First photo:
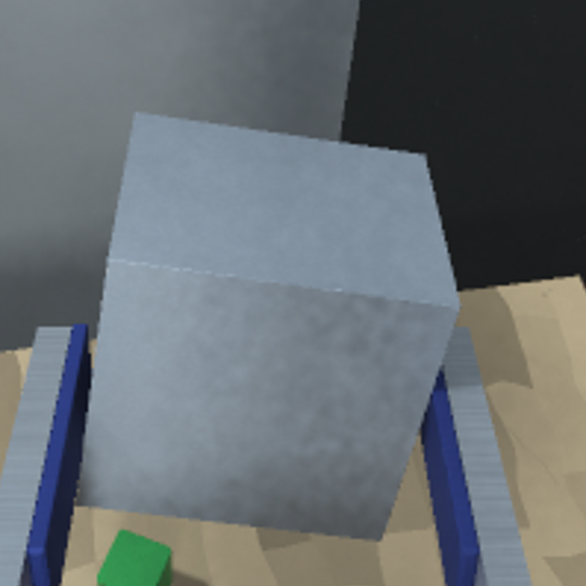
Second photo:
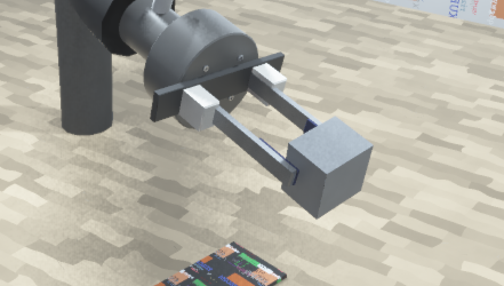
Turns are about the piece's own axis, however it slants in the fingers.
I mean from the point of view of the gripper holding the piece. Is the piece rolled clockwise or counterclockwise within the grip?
Clockwise

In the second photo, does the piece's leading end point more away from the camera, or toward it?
Toward

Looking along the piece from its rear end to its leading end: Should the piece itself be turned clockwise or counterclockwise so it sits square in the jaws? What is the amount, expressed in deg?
Counterclockwise, 10°

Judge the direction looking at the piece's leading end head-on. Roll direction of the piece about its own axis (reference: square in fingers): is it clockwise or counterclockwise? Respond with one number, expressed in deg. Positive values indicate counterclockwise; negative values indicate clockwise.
10
